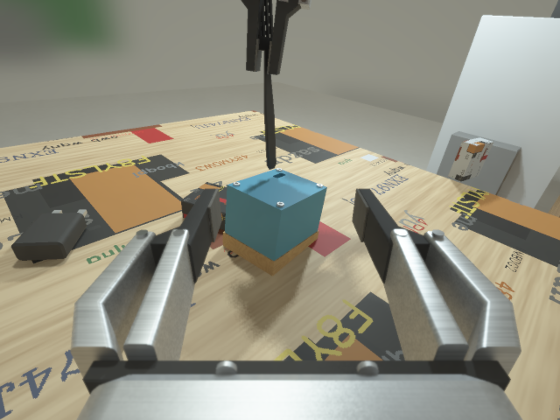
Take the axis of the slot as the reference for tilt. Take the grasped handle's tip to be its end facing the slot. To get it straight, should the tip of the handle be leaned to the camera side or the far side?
Lean it 7° to the far side.
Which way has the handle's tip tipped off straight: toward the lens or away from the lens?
Toward the lens, by 7°.
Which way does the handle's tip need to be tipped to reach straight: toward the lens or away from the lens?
Away from the lens, by 7°.
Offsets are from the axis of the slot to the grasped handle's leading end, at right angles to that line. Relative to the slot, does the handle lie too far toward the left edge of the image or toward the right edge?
It lies too far toward the left edge.
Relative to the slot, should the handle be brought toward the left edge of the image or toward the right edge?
It should be brought toward the right edge.
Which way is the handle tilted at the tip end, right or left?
Right
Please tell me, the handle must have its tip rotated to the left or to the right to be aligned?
To the left.
